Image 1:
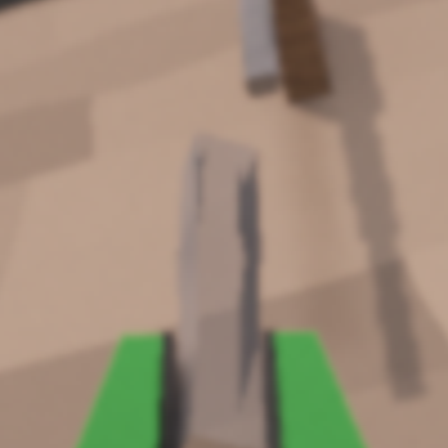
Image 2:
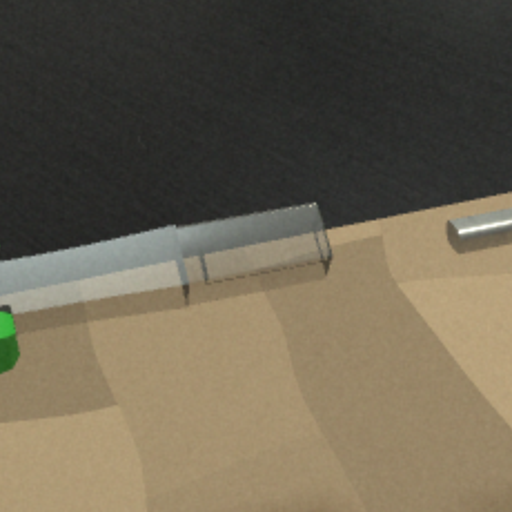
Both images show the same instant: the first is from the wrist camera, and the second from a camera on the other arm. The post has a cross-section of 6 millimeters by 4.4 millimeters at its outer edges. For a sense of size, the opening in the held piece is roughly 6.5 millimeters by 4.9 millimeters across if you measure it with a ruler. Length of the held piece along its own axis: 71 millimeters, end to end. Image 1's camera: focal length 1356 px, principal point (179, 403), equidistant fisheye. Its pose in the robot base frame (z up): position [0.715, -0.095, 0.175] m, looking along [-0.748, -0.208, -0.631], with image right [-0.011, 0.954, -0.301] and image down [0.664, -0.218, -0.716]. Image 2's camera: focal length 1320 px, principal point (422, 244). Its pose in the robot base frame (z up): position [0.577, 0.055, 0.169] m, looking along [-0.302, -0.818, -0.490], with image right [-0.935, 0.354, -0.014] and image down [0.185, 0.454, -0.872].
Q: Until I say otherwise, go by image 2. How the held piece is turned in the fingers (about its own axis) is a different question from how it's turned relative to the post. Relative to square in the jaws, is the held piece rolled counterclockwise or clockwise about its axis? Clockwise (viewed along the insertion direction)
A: clockwise

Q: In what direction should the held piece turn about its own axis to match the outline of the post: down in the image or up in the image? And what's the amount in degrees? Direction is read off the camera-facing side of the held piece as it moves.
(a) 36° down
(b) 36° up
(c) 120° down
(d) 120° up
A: b

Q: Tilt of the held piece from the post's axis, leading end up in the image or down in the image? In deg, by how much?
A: 0°

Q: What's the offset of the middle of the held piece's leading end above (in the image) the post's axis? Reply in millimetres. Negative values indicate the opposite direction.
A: 3.5

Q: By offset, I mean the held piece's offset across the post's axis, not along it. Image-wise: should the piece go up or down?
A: Down

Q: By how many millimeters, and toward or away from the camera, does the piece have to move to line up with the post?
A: 7.5 mm toward the camera.

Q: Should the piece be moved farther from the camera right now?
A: No
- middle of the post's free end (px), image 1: (262, 85)
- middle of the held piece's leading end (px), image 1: (219, 160)
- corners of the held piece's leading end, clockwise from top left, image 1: (197, 129), (258, 148), (240, 190), (180, 172)
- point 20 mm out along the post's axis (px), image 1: (267, 145)
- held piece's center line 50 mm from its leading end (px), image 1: (218, 360)
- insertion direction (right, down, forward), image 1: [0.01, -0.66, 0.75]
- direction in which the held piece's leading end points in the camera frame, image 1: [0.02, -0.67, 0.74]
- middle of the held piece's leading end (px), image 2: (322, 240)
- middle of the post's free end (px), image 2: (453, 237)
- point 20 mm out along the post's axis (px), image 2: (334, 260)
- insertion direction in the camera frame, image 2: [0.94, -0.18, 0.30]
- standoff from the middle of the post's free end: 19.6 mm
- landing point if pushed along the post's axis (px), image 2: (435, 219)
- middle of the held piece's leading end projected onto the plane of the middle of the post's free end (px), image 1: (217, 101)
